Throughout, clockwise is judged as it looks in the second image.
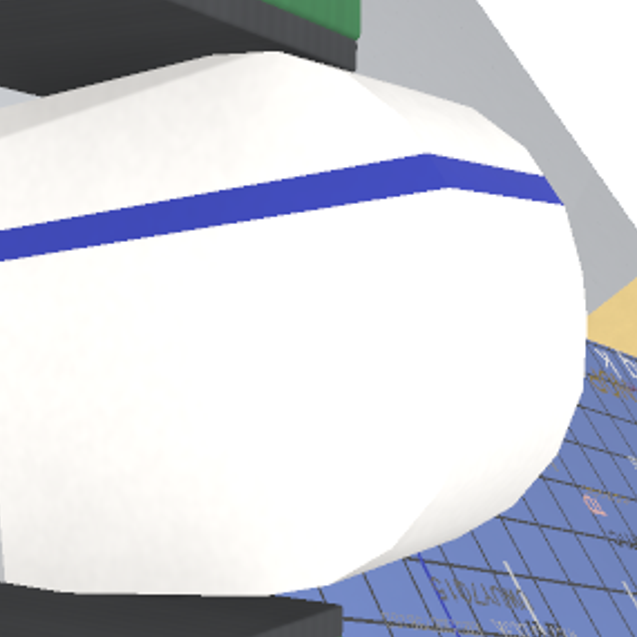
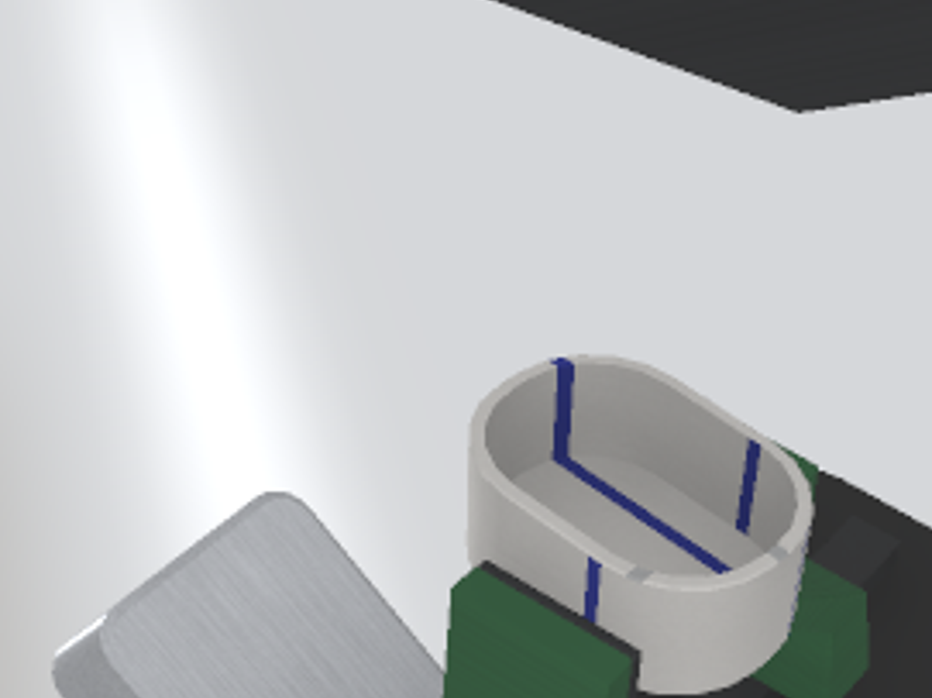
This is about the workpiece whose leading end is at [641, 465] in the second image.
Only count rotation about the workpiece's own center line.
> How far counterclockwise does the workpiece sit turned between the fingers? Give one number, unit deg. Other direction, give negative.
-7
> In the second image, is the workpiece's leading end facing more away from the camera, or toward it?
Toward
